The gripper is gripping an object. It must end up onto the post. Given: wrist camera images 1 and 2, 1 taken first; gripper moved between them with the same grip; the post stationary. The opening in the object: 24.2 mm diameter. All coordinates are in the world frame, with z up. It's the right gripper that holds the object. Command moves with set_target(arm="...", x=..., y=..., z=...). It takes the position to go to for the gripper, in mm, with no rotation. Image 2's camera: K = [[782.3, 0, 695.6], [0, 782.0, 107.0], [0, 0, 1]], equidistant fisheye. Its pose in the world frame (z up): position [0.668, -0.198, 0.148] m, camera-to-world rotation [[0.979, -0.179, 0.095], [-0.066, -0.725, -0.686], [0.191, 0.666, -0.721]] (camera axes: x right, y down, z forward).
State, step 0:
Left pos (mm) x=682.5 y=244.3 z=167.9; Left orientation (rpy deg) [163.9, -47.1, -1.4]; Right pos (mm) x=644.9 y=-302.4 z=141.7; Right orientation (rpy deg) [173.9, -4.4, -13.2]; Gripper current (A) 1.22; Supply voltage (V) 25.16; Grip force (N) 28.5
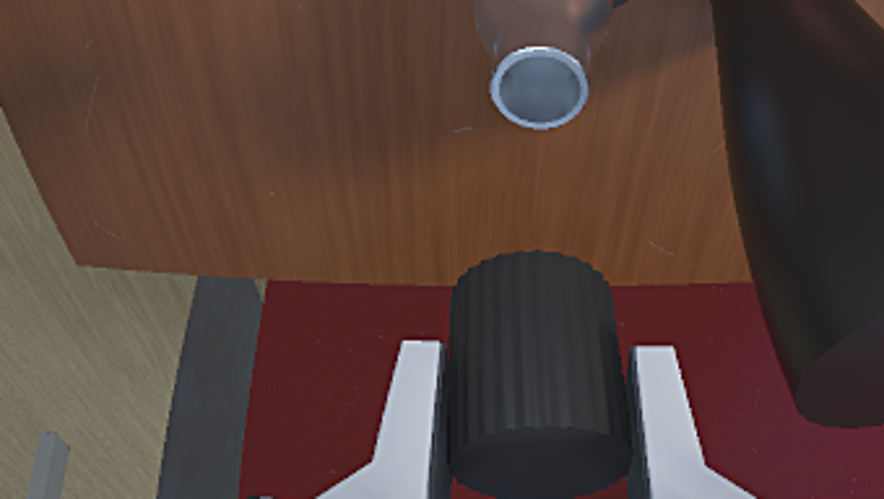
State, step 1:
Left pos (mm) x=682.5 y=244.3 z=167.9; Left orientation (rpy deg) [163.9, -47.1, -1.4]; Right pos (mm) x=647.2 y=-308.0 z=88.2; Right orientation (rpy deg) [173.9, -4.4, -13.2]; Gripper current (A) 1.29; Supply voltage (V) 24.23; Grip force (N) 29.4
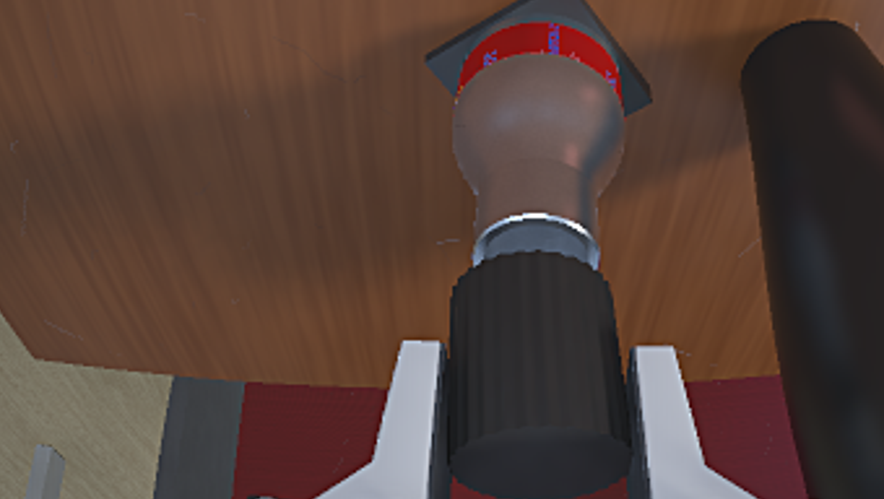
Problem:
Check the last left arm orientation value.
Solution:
[163.9, -47.1, -1.4]
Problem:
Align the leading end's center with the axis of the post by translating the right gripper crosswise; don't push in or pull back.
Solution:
set_target(arm="right", x=647.8, y=-309.1, z=88.3)
